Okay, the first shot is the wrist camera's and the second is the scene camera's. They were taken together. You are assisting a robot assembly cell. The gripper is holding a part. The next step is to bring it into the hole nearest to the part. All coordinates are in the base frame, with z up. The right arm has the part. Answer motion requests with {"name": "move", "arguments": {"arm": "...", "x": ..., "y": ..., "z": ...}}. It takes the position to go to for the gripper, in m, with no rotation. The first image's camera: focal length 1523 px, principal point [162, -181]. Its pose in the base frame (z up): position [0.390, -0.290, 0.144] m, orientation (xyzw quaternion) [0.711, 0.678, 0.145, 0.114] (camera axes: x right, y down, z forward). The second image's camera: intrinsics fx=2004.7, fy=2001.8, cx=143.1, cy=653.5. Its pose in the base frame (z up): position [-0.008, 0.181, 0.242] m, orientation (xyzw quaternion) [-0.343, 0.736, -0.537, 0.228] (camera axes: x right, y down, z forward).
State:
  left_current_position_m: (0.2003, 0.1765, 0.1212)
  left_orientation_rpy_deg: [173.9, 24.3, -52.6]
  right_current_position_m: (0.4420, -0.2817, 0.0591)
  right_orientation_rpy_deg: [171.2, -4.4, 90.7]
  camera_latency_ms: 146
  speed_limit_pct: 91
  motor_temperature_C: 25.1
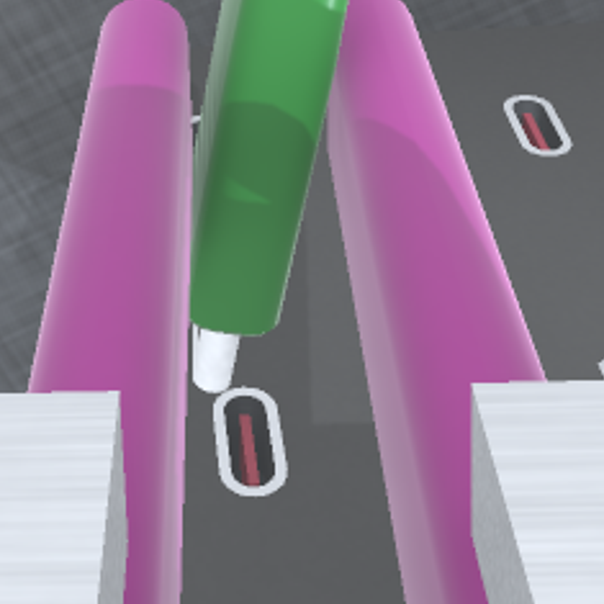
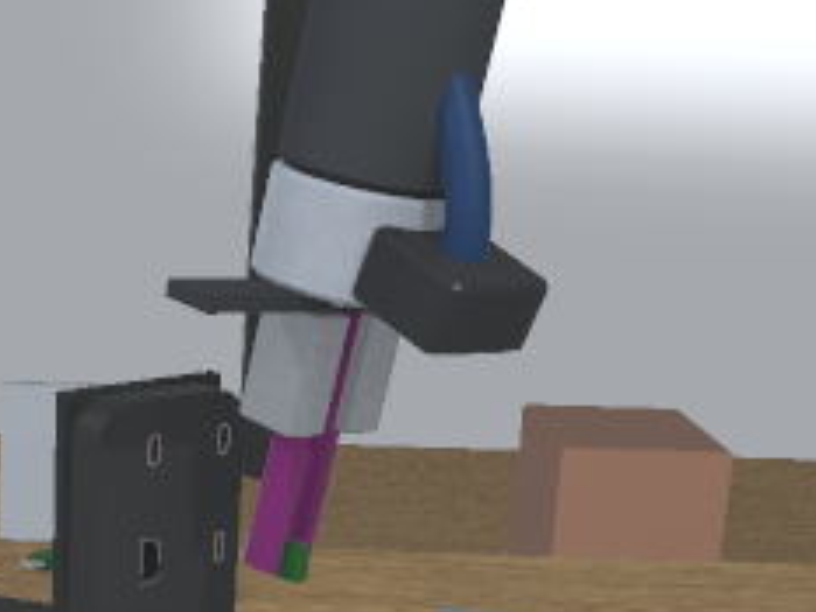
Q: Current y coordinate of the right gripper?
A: -0.2817
